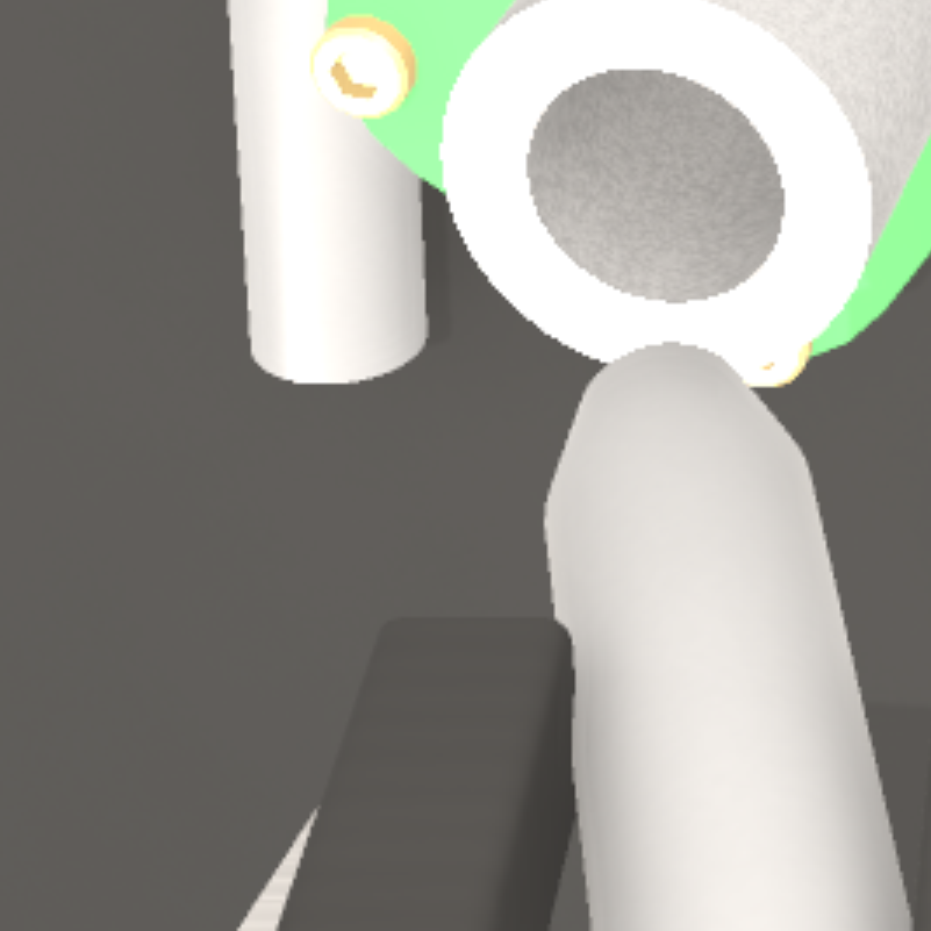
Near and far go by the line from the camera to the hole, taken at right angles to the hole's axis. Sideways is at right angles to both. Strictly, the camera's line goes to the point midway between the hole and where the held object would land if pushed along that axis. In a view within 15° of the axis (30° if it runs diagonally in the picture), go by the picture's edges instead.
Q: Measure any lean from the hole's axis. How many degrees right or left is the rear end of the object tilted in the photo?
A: 22° right.

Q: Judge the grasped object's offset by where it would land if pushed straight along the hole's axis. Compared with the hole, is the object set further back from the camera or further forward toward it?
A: Further back

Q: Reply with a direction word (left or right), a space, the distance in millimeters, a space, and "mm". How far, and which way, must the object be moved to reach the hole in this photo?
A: left 6.2 mm
